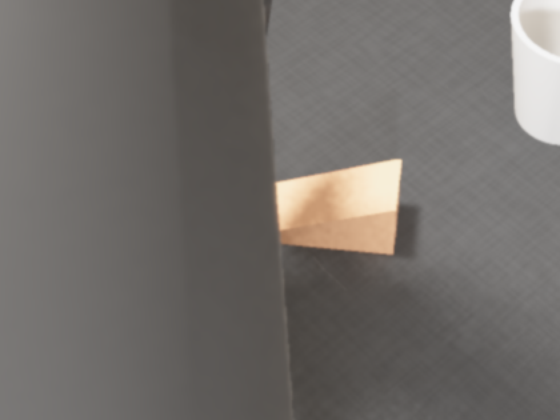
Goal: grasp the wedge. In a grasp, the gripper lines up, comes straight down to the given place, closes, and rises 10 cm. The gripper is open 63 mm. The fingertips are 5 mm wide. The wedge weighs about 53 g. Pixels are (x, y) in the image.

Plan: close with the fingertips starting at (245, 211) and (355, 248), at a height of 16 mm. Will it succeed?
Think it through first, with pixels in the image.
Way in: clear.
The fingers overlap it by 4 mm from their tips.
They meet a corner or a slope.
That's too steep for friction to hold.
Answer: No.
